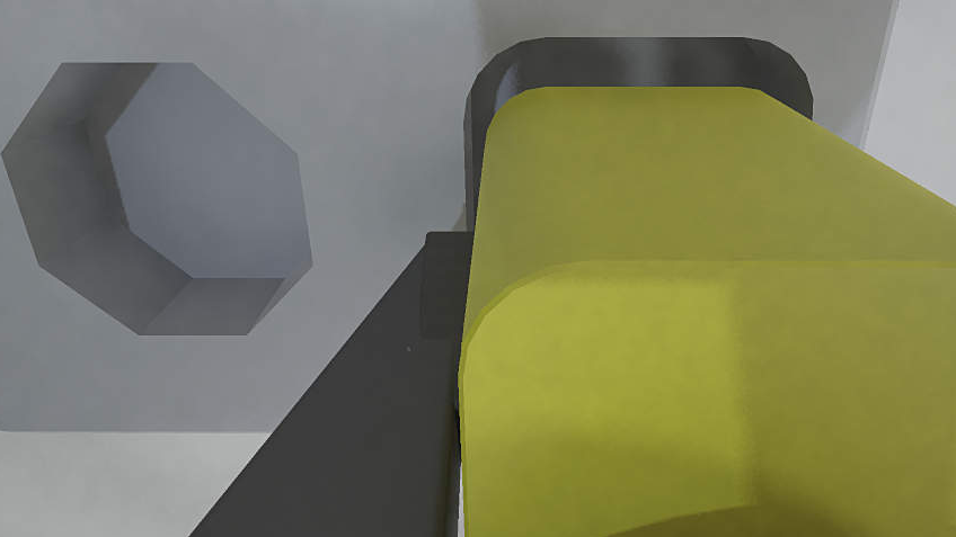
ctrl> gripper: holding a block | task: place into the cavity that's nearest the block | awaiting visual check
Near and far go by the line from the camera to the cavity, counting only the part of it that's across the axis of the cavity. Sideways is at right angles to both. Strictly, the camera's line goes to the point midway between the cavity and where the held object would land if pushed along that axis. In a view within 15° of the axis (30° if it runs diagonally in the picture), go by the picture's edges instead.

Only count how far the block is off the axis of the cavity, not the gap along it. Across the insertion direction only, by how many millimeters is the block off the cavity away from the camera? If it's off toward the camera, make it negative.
+2.5 mm

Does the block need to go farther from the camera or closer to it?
Closer to the camera, by 2.5 mm.

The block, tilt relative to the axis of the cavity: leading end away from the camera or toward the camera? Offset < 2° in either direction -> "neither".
neither

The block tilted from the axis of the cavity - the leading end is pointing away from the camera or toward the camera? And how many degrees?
0°
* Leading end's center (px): x=629, y=234
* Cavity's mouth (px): x=630, y=211
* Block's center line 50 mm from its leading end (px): x=718, y=450
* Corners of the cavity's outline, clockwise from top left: x=460, y=37, x=829, y=37, x=766, y=352, x=470, y=352
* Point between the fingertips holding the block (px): x=647, y=263
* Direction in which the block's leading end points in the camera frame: [0.00, -0.46, 0.89]
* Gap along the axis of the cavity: 2.0 mm
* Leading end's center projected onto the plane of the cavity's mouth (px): x=627, y=229
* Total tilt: 0°
